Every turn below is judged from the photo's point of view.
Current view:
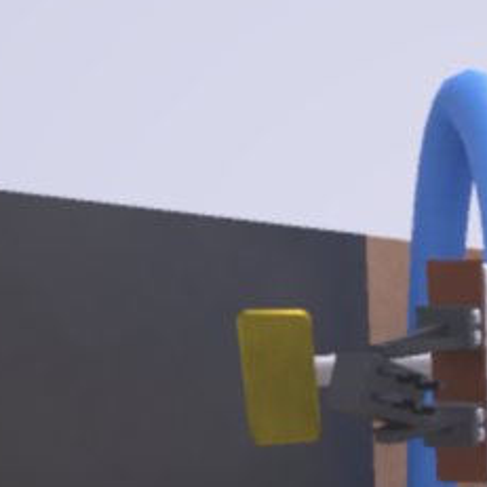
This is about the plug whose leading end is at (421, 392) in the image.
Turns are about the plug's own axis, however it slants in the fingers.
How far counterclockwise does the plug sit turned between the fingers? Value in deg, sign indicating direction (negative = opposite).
-20

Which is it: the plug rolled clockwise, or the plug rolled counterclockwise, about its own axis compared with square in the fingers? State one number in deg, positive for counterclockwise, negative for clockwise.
-20
